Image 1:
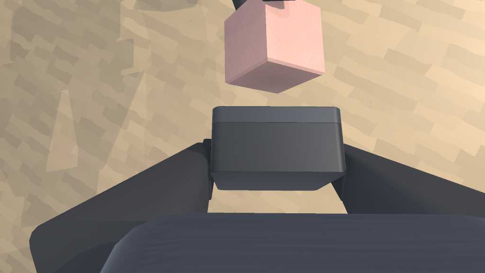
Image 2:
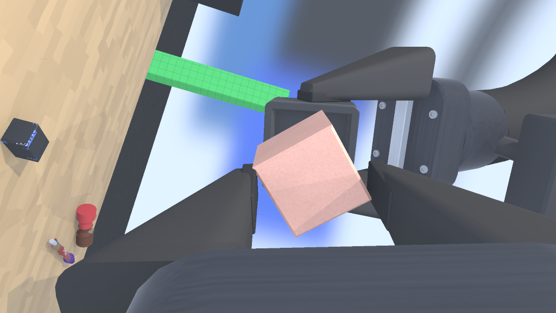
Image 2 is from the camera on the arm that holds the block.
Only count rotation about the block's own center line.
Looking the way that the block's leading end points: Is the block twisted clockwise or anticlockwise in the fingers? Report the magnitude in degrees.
28.4 degrees anticlockwise
